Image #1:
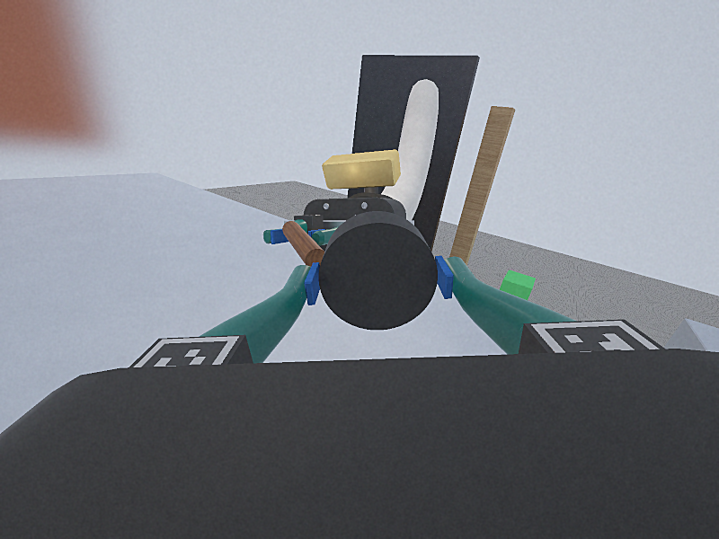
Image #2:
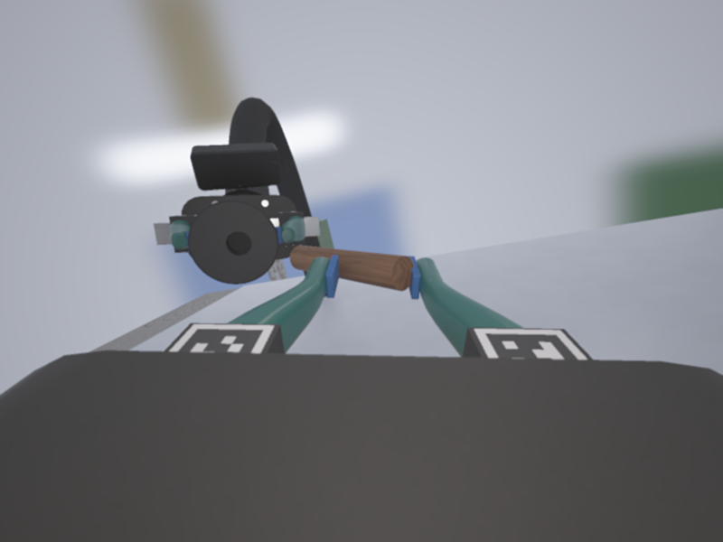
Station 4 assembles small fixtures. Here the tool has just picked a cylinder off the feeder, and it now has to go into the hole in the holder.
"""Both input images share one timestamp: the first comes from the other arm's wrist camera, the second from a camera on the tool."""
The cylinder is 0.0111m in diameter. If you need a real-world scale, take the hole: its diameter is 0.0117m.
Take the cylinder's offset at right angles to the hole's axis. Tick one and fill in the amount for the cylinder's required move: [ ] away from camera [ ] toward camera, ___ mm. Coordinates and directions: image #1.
Toward camera, 12.8 mm
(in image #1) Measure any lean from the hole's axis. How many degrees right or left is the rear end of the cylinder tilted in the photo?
24° left.
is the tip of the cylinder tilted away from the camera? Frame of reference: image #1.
no
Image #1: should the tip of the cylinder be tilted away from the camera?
yes
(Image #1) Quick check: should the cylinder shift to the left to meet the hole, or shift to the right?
It should shift to the right.
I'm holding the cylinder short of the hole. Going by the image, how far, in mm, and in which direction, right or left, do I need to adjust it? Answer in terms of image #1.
23.9 mm, right
